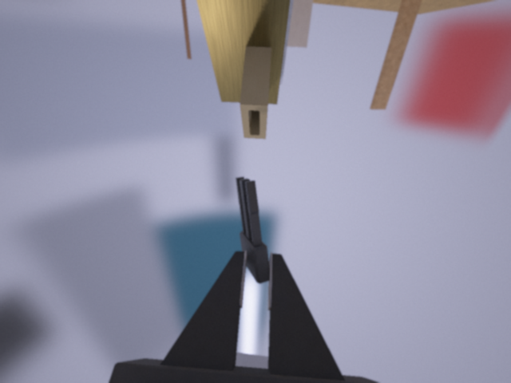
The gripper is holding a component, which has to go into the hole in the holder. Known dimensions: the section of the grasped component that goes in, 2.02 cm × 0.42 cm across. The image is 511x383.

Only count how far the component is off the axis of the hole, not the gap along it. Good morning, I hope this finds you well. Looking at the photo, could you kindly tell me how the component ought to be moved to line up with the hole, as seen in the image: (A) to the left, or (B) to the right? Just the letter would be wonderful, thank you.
B
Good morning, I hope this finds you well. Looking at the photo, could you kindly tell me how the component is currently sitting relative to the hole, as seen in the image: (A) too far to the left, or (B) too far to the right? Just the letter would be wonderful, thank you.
A
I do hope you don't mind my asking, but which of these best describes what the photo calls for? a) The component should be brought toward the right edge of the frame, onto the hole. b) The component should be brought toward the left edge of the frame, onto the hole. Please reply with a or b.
a
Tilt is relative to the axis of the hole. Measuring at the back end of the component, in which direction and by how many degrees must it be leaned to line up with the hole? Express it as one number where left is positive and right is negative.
+11°
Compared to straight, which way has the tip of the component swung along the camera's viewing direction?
Toward the camera
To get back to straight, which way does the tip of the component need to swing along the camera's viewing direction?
Away from the camera
